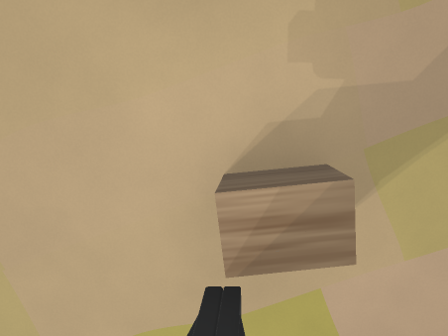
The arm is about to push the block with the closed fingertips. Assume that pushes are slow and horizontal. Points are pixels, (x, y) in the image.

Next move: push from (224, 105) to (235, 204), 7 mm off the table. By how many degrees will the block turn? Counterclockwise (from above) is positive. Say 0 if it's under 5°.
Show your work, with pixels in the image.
In the image, it goes mostly down.
The center of mass is at (282, 214). Projected to the push's height, it's at (280, 207).
The push's line passes left of the center of mass.
Pushing down, left of the center of mass, turns it counterclockwise.
Answer: 34
